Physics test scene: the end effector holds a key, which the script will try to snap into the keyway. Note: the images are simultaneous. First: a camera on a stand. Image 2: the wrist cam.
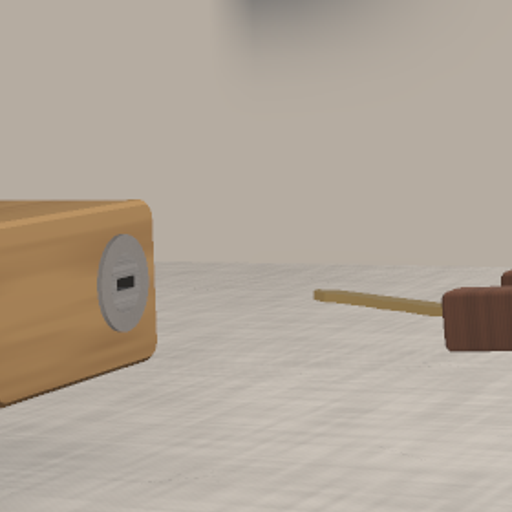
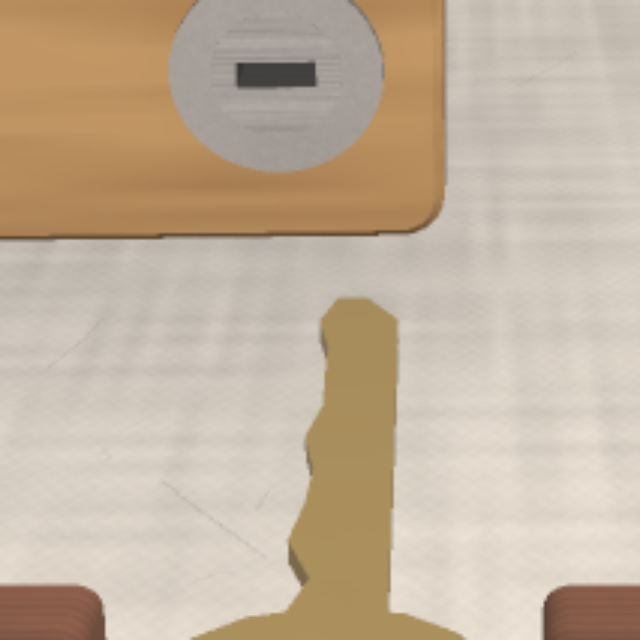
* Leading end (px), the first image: [315, 294]
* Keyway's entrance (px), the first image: [125, 283]
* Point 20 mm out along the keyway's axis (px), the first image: [207, 284]
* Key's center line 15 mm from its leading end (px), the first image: [381, 302]
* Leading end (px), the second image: [353, 307]
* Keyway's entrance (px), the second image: [276, 74]
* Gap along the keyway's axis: 41.0 mm
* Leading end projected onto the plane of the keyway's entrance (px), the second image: [373, 99]
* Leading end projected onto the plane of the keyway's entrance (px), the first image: [147, 290]

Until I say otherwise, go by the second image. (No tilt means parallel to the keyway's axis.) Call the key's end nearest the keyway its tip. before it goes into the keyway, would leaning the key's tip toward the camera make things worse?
yes

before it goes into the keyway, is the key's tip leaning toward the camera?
yes

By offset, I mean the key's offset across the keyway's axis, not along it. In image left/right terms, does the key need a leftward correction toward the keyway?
Yes

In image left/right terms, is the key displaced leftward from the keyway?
No

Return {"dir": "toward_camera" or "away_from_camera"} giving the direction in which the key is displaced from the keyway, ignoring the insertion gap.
{"dir": "away_from_camera"}

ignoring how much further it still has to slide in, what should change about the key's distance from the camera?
make it closer
